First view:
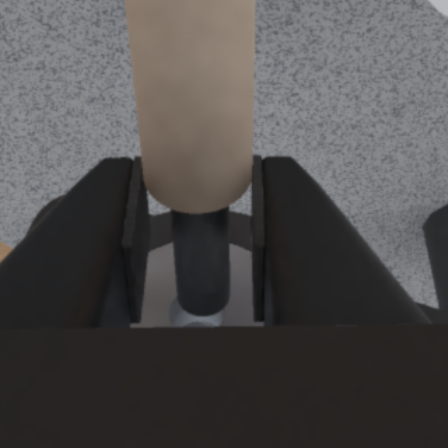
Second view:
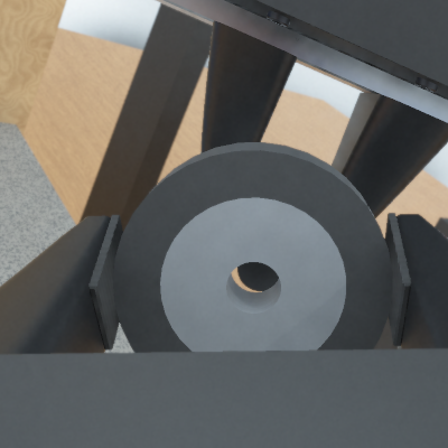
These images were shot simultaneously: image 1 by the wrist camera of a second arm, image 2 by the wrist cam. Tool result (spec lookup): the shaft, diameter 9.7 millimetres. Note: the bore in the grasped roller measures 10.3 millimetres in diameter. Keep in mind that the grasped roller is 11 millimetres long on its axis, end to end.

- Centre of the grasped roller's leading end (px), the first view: (196, 311)
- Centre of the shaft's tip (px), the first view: (203, 294)
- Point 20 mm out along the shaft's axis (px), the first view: (206, 355)
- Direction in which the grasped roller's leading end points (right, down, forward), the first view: [0.01, -0.77, -0.64]
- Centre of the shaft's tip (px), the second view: (260, 269)
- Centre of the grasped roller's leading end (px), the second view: (256, 268)
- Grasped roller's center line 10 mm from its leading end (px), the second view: (253, 286)
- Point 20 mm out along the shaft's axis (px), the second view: (256, 308)
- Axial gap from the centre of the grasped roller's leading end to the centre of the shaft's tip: 3.7 mm
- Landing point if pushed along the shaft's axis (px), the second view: (256, 262)
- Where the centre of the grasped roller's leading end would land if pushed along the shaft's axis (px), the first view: (196, 299)

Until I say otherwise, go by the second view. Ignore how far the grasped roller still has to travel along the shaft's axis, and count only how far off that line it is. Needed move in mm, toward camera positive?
-1.5 mm

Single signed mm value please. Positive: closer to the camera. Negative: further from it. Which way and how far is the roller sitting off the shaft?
1.5

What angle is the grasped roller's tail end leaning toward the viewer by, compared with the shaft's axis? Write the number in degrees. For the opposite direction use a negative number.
0.0

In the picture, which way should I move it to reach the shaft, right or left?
right

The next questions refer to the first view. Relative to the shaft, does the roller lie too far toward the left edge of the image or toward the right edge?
It lies too far toward the left edge.

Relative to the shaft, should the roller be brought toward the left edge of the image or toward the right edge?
It should be brought toward the right edge.
